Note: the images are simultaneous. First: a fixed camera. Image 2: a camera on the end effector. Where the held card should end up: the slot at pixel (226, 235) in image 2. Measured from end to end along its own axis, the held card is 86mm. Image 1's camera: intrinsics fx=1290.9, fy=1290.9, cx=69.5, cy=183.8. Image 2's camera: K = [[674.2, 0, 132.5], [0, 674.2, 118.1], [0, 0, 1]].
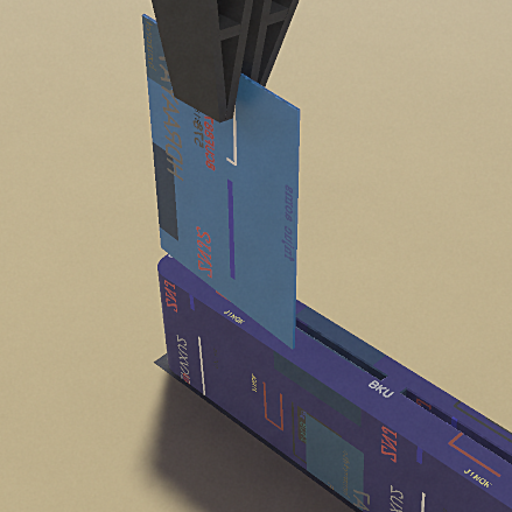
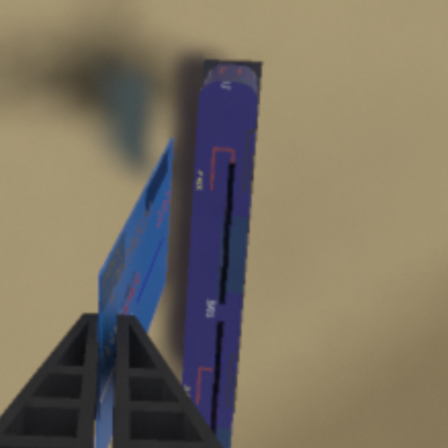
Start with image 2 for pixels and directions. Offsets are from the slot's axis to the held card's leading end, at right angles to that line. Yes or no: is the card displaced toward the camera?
Yes
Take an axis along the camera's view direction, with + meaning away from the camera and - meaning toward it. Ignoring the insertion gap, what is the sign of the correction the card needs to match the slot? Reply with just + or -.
+
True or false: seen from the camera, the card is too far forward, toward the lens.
True
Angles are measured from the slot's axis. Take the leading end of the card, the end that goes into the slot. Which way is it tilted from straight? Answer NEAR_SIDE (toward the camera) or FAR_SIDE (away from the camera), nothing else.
NEAR_SIDE
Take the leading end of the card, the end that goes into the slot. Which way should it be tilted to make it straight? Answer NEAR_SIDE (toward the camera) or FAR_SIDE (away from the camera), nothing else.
FAR_SIDE
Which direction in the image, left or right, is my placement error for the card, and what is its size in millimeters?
Left, 22 mm
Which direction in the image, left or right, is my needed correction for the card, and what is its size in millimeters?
Right, 22 mm
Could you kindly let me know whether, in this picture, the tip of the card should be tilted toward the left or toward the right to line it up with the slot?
The tip should be tilted toward the left.
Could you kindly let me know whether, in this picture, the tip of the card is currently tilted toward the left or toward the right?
The tip is tilted toward the right.
